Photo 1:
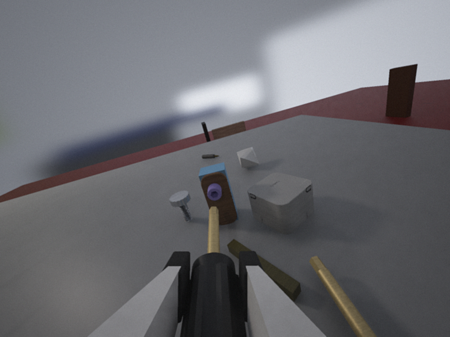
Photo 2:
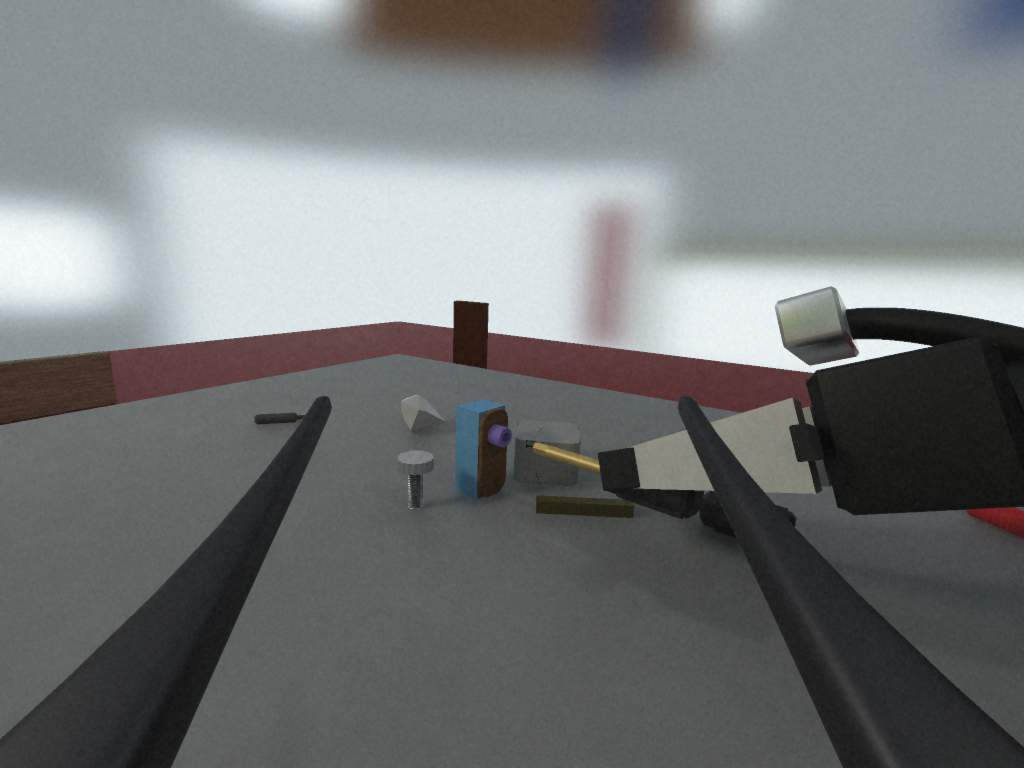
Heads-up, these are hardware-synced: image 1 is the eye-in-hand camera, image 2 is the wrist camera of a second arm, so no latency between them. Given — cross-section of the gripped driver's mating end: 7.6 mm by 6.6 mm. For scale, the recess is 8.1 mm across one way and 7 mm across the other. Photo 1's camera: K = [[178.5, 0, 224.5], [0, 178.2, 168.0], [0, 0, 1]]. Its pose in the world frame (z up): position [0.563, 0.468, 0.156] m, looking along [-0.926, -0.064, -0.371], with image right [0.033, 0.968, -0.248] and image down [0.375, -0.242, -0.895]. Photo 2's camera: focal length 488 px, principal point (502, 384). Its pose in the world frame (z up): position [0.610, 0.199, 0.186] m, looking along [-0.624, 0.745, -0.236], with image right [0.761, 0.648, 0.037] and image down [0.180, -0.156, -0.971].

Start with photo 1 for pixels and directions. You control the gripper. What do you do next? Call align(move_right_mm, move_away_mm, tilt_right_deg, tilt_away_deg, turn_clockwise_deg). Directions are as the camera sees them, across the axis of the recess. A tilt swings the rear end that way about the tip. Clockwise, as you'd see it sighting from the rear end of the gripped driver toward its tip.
align(0.0, 0.1, -1, 0, -15)
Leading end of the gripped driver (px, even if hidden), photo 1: (213, 209)
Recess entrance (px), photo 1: (214, 194)
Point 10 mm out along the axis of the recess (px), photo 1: (214, 200)
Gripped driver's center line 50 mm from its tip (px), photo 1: (213, 260)
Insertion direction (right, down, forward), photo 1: [-0.03, -0.37, 0.93]
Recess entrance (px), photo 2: (505, 437)
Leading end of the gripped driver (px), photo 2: (535, 447)
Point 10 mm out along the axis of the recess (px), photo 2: (517, 441)
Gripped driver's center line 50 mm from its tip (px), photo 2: (605, 469)
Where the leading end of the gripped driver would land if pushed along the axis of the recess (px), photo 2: (505, 437)
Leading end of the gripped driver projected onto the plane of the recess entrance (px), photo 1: (214, 194)
